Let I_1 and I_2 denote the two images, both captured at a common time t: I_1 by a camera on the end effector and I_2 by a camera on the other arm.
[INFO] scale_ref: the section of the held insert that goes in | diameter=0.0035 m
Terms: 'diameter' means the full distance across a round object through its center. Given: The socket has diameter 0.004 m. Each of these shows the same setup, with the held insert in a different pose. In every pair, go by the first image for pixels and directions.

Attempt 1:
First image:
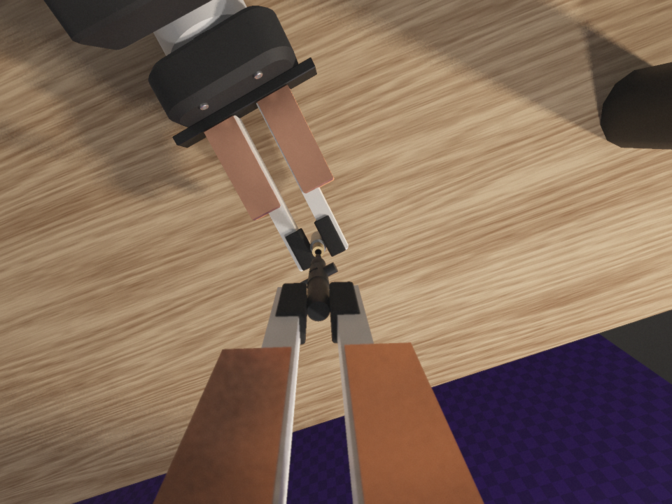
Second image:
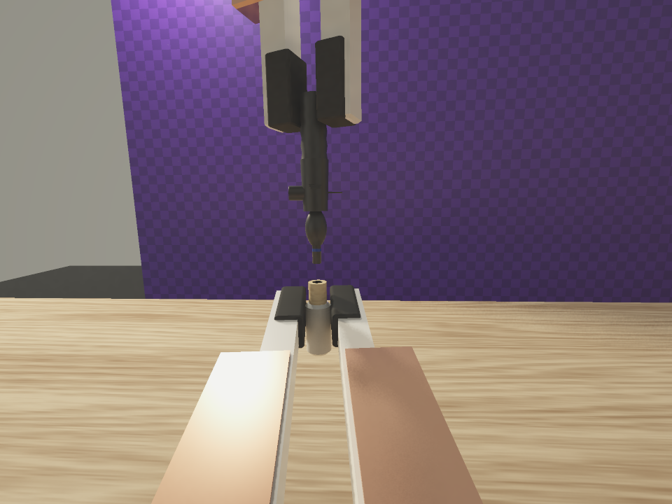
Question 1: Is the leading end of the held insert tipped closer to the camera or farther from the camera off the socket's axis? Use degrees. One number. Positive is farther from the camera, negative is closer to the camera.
0
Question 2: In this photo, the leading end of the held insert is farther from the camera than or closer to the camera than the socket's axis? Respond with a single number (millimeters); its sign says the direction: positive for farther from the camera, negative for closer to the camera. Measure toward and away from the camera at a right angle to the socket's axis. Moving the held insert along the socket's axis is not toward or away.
0.0
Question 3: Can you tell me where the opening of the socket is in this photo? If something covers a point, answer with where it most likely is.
[318, 252]
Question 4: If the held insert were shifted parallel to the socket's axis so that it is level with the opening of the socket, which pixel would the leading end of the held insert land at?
[318, 252]

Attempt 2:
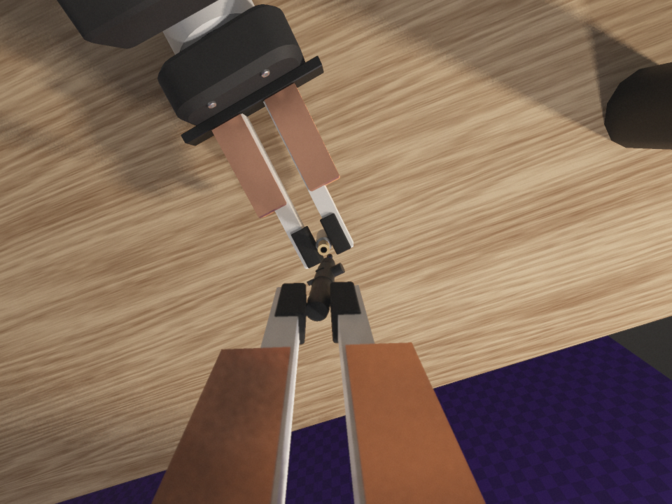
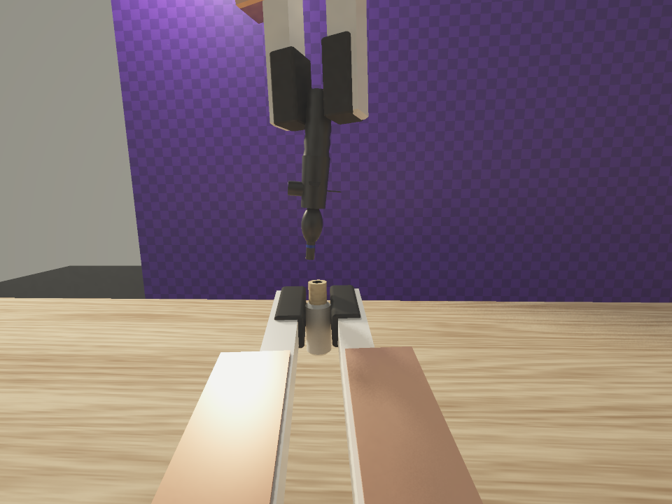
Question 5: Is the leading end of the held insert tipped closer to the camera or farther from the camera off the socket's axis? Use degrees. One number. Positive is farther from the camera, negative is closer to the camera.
0
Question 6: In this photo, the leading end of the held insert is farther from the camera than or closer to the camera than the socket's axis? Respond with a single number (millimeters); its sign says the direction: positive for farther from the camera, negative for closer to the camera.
1.0
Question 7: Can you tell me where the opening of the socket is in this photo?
[323, 249]
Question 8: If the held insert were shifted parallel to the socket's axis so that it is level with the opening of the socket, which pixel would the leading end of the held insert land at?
[329, 251]
